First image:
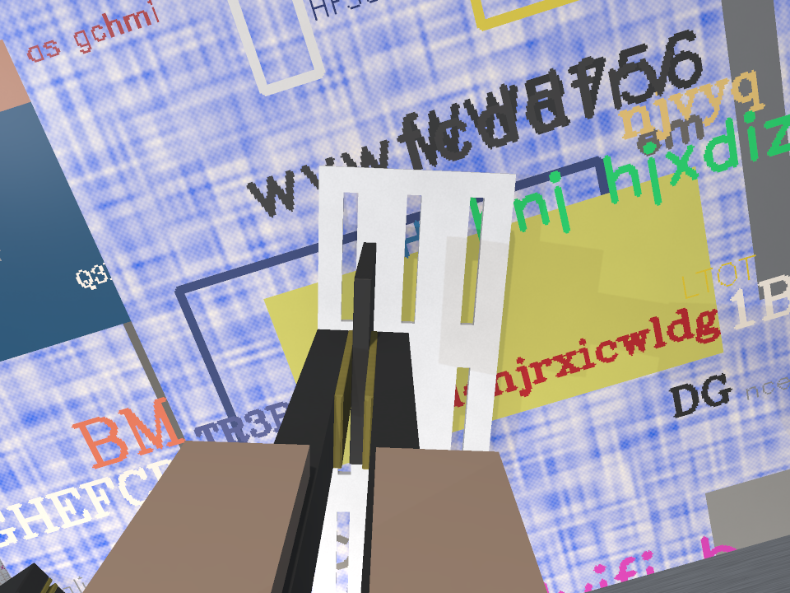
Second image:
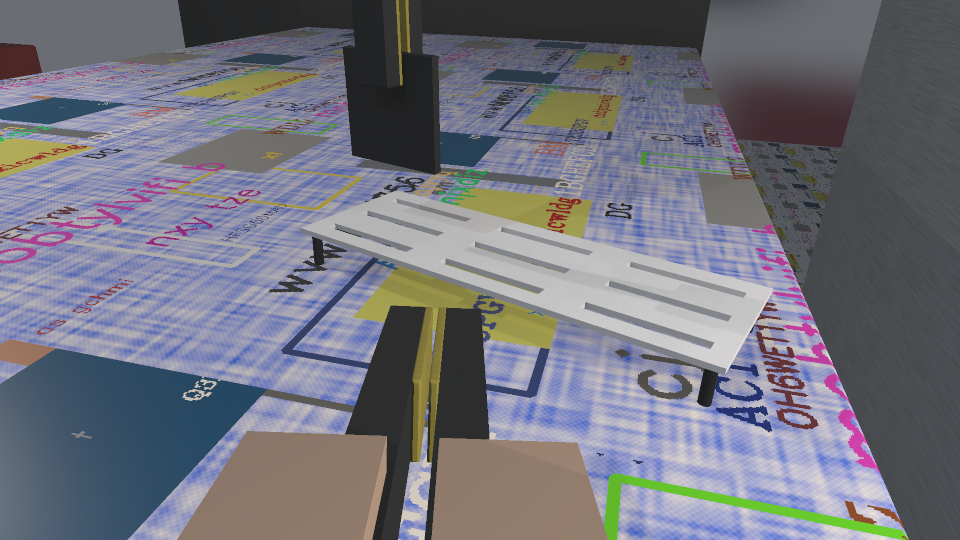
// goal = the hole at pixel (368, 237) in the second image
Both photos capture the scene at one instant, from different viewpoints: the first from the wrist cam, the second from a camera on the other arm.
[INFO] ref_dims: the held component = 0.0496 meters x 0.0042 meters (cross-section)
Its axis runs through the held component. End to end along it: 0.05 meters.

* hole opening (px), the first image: (349, 259)
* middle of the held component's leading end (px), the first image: (367, 316)
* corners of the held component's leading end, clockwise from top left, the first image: (363, 242), (376, 242), (371, 385), (359, 385)
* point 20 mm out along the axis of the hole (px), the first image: (347, 270)
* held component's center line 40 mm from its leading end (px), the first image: (361, 361)
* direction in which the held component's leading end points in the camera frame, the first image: [-0.01, -0.26, 0.96]
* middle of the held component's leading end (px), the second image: (394, 163)
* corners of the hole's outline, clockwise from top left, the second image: (327, 226), (335, 223), (413, 248), (406, 251)
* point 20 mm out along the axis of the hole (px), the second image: (367, 197)
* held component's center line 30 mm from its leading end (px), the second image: (391, 97)
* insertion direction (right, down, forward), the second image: [-0.02, 0.90, 0.43]
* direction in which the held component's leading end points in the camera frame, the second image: [0.00, 0.89, 0.46]
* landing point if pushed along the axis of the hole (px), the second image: (396, 237)
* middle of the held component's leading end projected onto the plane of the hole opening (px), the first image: (367, 287)
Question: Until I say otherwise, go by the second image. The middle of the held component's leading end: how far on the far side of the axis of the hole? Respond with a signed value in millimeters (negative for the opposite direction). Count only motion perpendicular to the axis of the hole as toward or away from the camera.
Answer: -2
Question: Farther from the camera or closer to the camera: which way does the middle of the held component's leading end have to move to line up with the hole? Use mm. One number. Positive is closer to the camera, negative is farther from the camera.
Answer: -2
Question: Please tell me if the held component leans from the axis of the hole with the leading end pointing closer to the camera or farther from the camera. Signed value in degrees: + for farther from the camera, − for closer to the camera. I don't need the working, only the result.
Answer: 2
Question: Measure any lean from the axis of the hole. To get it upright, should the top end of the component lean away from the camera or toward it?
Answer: away
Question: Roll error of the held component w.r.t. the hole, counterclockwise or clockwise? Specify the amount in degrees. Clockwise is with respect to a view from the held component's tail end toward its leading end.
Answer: 0 deg
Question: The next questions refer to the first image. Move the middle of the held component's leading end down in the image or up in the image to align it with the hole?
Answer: up
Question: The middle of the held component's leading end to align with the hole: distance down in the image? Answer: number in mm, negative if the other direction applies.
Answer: -12
